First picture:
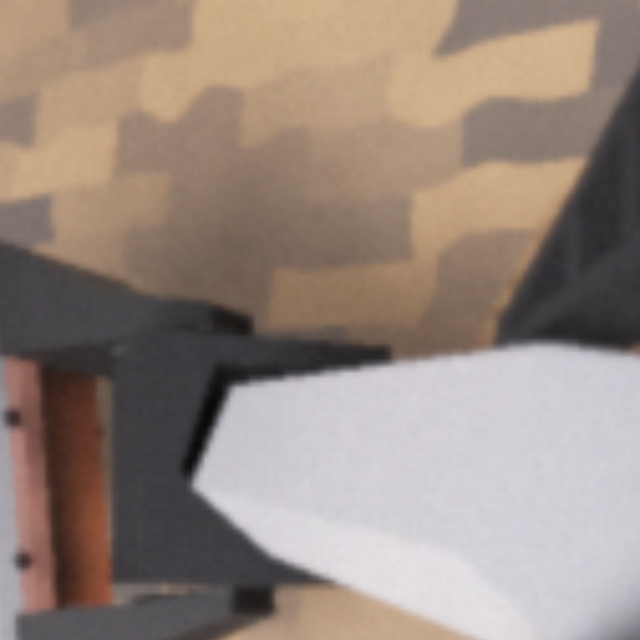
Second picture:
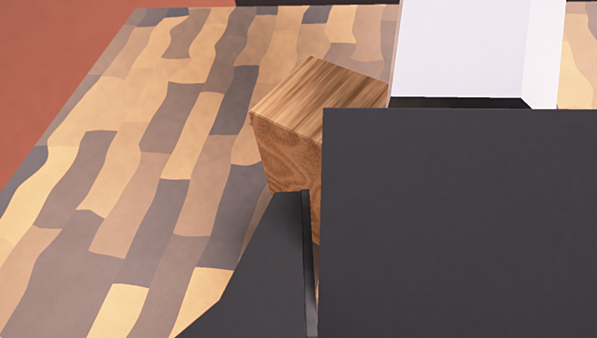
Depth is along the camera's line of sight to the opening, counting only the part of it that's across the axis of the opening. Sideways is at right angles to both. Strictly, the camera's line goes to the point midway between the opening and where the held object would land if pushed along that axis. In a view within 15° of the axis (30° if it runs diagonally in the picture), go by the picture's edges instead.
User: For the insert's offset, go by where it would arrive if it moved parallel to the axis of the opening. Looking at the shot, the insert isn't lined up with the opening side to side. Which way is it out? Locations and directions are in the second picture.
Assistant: Right
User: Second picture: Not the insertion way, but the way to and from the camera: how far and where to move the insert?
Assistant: 1.7 mm closer to the camera
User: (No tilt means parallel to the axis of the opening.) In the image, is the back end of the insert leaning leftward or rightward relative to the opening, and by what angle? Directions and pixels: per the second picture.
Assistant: Rightward, 6.6°
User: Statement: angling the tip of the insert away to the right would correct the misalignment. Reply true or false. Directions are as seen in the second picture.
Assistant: true
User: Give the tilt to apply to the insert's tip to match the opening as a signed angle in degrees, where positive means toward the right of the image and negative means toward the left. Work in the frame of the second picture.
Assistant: +6.6°
